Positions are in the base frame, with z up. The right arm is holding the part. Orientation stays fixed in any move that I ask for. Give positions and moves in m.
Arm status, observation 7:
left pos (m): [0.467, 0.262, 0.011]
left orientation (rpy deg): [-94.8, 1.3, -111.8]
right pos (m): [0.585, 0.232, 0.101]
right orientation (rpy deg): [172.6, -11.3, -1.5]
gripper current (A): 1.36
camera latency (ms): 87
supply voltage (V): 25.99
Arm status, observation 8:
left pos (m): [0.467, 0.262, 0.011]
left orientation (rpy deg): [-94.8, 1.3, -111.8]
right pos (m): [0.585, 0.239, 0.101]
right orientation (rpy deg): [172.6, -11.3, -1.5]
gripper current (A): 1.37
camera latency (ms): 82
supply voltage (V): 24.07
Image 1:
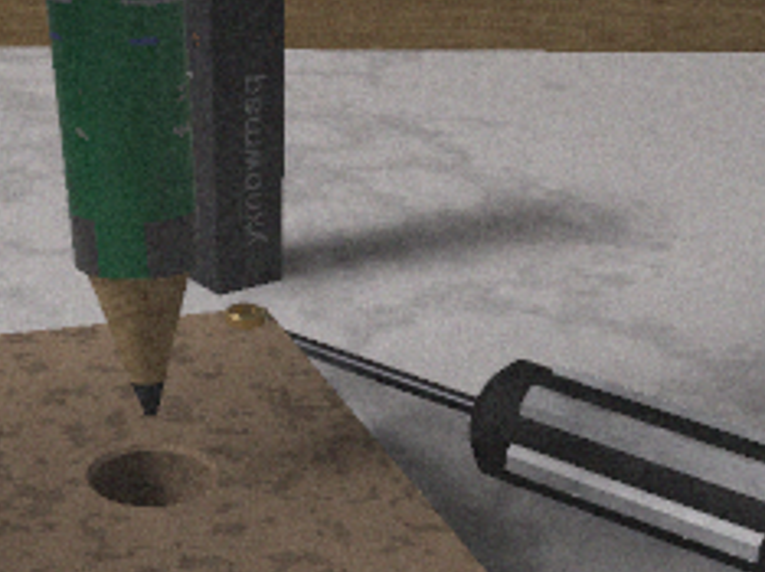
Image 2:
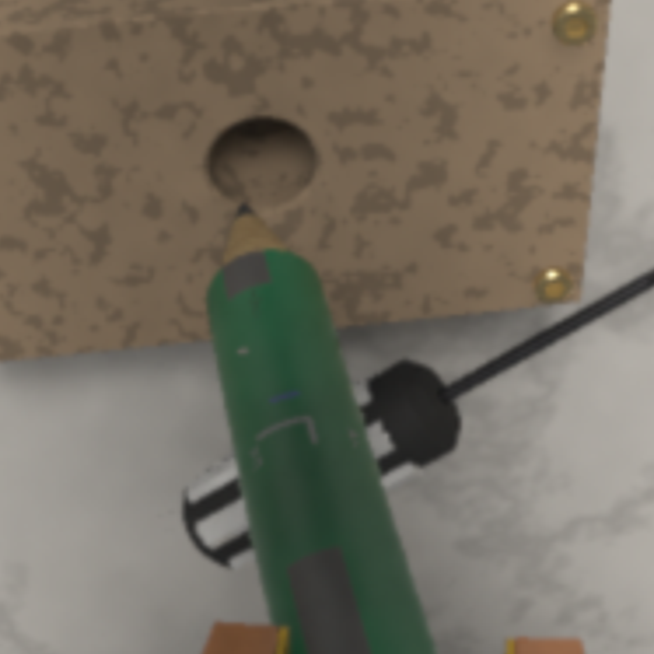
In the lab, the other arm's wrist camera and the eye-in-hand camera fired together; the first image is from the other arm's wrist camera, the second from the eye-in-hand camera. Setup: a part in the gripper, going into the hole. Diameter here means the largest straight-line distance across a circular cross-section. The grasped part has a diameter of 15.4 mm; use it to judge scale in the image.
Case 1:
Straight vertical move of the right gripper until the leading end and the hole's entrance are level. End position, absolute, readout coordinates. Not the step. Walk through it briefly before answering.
Now at [0.585, 0.239, 0.101]
Move by [0.000, 0.000, -0.010]
x: 0.585 + 0.000 = 0.585
y: 0.239 + 0.000 = 0.239
z: 0.101 - 0.010 = 0.091
=> [0.585, 0.239, 0.091]
